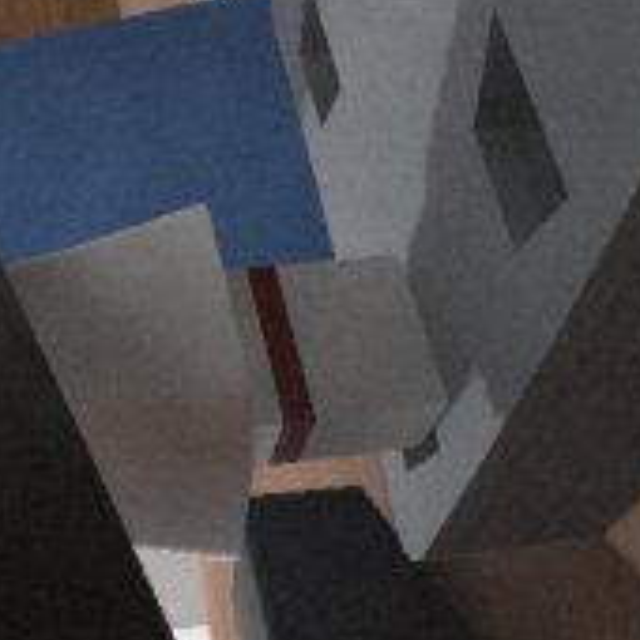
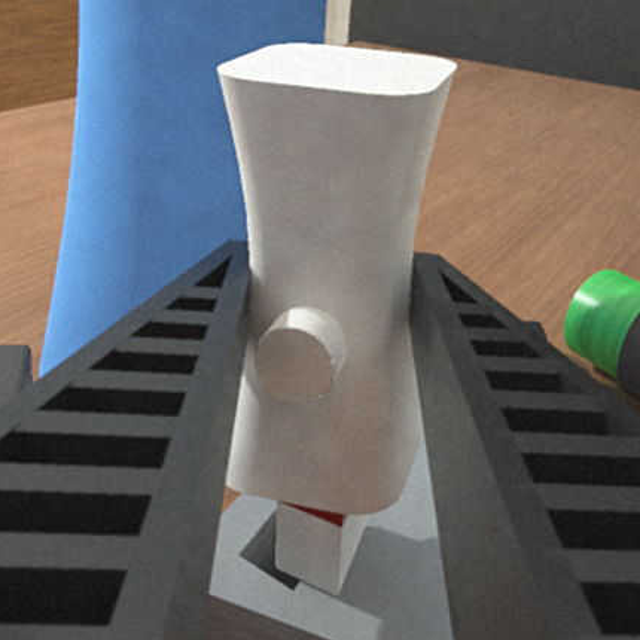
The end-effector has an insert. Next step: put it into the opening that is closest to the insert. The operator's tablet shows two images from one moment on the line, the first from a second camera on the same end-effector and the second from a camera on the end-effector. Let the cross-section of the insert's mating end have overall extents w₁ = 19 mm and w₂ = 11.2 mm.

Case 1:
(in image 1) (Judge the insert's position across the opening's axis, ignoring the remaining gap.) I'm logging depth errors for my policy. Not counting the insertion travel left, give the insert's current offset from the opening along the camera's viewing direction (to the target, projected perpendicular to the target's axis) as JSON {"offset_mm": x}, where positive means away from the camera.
{"offset_mm": -5.0}
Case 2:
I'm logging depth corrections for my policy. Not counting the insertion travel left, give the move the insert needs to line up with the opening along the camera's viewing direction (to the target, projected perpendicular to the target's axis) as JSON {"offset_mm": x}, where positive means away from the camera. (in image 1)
{"offset_mm": 5.0}
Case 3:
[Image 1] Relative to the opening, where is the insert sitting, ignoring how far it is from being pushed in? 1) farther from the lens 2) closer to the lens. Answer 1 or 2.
2
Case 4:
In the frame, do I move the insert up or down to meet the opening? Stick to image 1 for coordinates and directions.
down
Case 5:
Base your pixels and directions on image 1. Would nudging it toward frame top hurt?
Yes
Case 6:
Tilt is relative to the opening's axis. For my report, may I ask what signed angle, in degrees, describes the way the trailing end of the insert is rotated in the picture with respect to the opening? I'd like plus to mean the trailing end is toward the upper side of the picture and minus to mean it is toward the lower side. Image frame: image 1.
-1.6°
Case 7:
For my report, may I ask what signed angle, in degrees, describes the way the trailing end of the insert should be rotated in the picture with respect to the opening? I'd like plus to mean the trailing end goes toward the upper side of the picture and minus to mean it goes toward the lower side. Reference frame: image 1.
+1.6°
